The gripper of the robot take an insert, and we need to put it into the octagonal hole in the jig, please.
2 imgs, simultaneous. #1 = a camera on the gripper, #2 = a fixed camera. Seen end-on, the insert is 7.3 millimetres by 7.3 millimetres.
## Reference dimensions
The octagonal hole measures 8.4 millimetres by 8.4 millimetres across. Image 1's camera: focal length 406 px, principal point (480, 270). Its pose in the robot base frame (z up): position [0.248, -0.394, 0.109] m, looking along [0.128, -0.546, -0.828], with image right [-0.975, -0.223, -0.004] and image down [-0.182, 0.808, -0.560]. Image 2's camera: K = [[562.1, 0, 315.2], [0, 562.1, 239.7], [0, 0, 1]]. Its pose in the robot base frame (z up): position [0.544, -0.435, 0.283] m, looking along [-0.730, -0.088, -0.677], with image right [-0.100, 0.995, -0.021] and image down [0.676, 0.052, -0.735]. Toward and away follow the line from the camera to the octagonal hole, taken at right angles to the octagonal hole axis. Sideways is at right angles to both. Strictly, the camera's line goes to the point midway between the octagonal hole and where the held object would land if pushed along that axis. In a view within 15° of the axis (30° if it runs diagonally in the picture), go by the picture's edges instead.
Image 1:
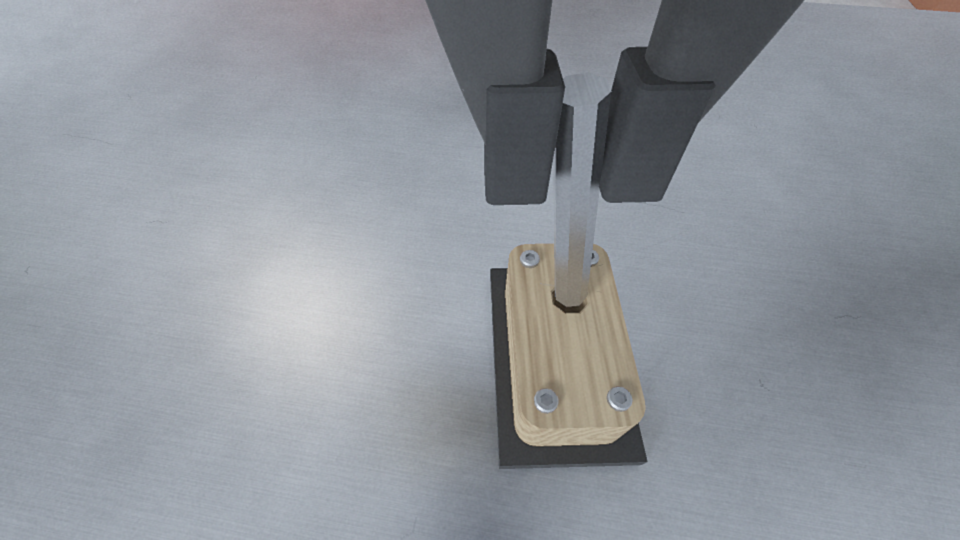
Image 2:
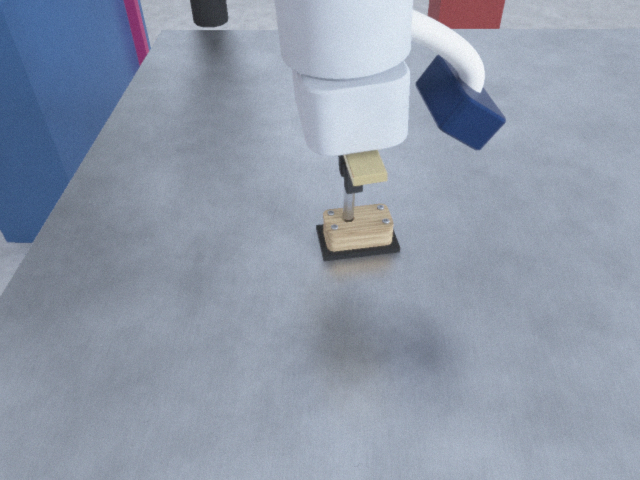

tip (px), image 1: (570, 292)
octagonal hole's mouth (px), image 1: (570, 297)
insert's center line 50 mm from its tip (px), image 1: (579, 112)
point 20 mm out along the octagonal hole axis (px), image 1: (587, 248)
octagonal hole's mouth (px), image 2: (347, 217)
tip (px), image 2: (348, 216)
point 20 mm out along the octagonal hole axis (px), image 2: (348, 195)
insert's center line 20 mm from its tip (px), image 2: (349, 196)
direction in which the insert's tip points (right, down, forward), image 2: [0.01, 0.63, 0.78]
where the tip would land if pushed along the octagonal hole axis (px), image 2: (348, 218)
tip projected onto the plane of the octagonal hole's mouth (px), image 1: (569, 297)
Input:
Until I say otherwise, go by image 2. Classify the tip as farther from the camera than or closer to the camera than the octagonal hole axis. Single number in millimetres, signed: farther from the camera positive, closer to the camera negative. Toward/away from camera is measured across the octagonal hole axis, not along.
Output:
-0.2
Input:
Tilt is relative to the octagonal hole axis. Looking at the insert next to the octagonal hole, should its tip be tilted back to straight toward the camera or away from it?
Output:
Its tip should be tilted back toward the camera.
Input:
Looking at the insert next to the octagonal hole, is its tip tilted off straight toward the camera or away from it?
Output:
Its tip is tilted off away from the camera.
